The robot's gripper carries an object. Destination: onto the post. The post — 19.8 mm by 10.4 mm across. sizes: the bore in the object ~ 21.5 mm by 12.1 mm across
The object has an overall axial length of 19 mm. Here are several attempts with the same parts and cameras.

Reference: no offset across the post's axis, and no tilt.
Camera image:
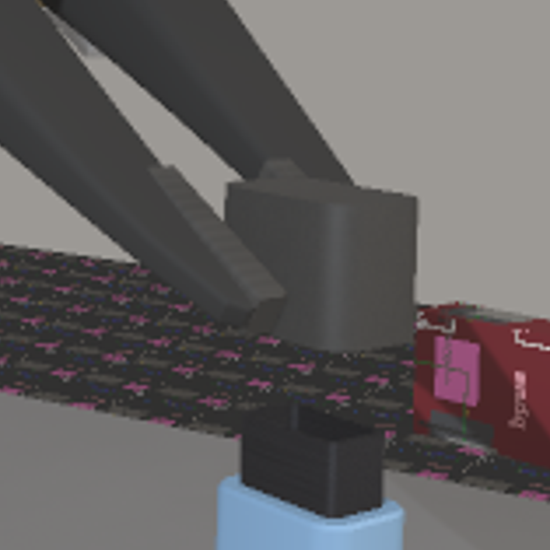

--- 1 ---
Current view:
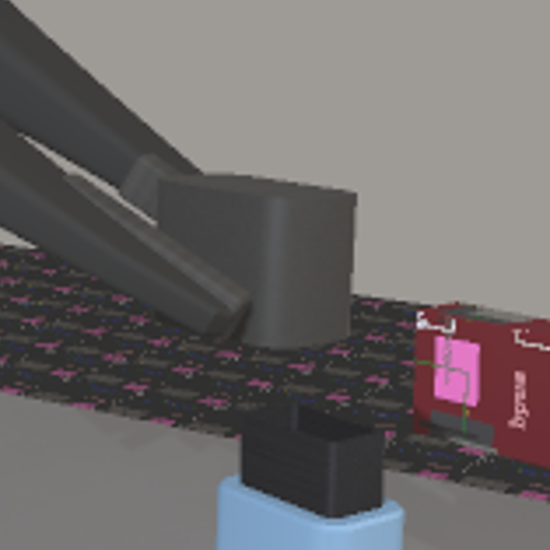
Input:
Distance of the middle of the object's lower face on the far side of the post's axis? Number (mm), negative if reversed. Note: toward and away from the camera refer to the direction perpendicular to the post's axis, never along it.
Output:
-3.5

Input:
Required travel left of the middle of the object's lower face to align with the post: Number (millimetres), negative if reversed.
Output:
-9.2

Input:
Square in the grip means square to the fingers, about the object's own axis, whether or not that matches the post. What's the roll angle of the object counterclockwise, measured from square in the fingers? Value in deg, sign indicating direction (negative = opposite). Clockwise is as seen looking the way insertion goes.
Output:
-25

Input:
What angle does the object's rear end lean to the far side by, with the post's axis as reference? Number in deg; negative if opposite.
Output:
+1

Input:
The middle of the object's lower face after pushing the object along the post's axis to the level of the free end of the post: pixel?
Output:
[244, 426]

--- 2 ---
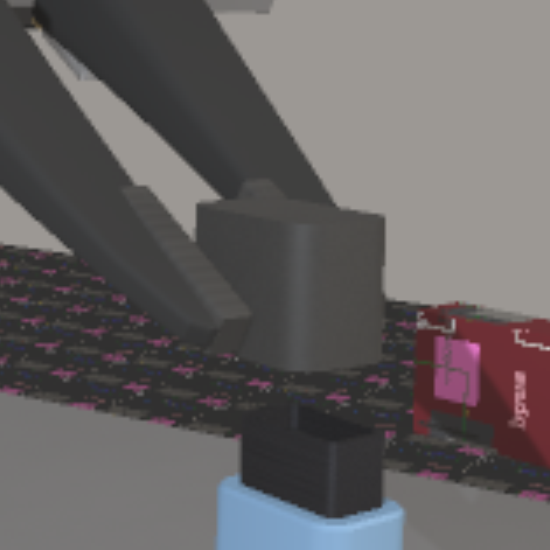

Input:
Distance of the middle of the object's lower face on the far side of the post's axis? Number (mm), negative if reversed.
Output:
-1.0

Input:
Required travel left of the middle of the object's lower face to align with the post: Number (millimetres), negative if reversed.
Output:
-4.1

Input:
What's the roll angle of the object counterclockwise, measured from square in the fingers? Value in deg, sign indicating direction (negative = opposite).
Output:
0

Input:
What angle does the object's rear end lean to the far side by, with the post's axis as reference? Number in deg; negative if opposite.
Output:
+1

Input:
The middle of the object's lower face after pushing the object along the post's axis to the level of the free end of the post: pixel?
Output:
[282, 422]

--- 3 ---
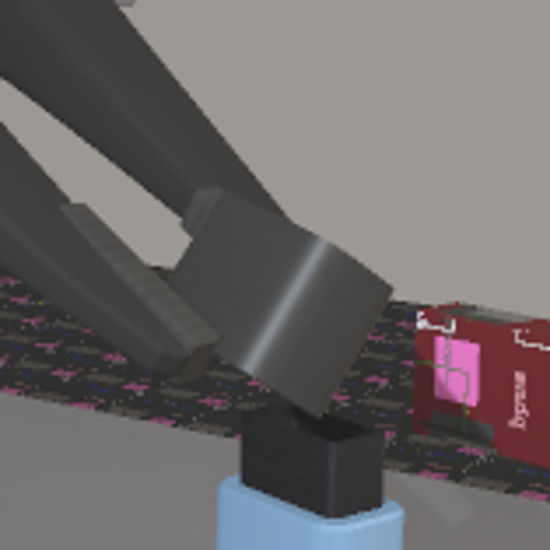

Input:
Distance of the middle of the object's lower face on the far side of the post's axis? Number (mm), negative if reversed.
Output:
-10.2

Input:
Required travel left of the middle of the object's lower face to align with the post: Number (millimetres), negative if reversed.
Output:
-11.2

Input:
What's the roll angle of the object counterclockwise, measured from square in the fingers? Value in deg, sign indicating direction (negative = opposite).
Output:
-15

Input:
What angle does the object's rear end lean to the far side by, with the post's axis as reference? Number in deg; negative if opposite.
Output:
+14

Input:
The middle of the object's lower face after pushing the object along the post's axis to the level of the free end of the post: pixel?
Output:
[228, 439]

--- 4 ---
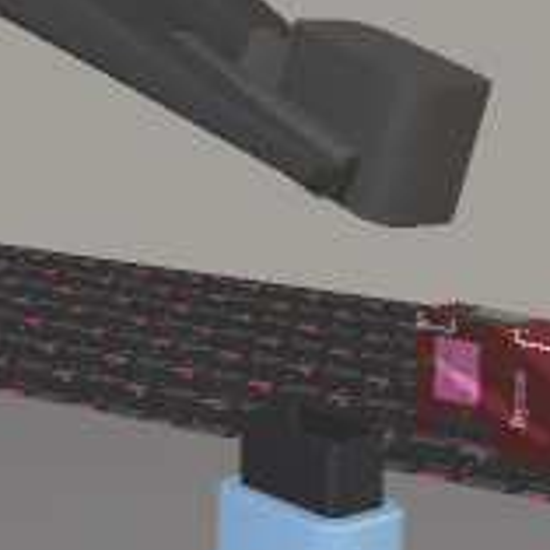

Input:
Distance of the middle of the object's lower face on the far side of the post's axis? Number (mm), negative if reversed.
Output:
-4.4

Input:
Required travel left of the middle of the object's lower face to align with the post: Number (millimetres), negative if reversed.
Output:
+4.6

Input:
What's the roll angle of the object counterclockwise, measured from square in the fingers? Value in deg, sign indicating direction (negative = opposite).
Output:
-21

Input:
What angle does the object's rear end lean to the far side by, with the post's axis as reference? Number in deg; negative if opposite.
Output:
-11

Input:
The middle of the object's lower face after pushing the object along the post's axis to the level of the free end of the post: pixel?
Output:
[345, 432]

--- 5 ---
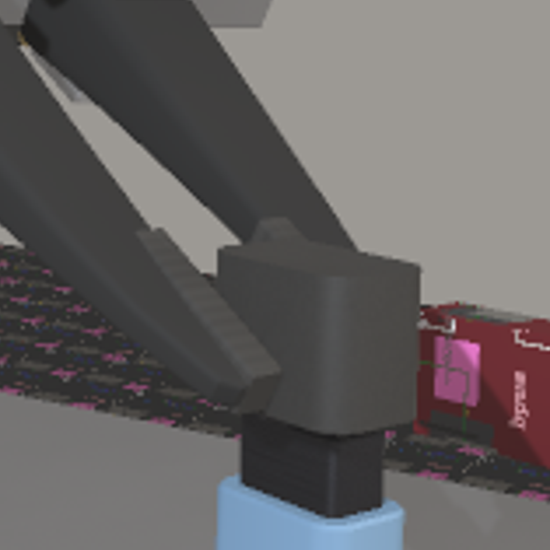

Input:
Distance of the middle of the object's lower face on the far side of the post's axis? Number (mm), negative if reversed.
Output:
-12.0

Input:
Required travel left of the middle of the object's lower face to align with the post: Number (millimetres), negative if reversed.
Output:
-0.1

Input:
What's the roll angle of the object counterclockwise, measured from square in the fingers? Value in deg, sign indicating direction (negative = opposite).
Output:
0

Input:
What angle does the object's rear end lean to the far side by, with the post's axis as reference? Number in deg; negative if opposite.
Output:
0

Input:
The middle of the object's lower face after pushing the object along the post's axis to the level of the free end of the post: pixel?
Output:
[310, 446]

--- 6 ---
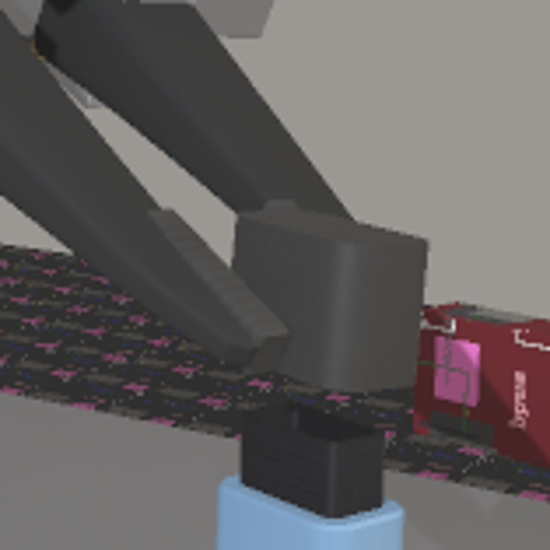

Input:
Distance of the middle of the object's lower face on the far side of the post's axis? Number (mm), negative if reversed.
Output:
-0.1

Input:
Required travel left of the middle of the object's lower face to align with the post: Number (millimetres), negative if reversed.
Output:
+0.4

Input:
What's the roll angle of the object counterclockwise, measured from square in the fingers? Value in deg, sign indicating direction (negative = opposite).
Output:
0

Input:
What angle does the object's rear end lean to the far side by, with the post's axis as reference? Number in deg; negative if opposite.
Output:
0

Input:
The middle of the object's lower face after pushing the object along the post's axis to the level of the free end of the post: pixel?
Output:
[314, 422]

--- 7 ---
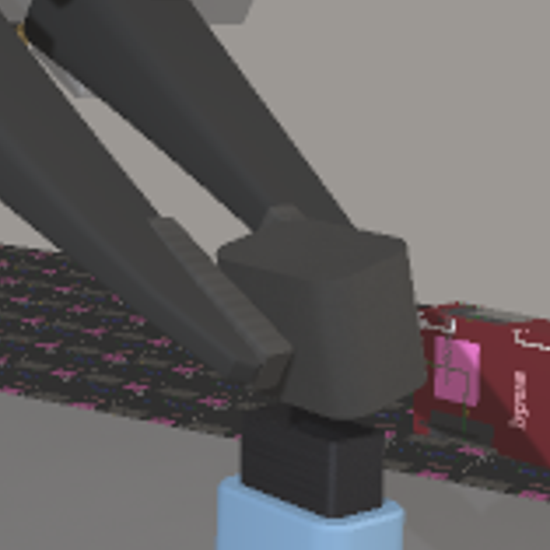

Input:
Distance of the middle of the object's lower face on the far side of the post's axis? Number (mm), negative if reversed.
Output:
+1.7

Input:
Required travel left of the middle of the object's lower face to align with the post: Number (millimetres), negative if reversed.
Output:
+2.4

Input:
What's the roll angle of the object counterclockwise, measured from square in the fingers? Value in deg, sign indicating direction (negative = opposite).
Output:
-4

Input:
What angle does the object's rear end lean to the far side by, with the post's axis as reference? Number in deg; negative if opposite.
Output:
-10

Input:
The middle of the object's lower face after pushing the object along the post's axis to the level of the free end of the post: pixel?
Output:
[329, 419]
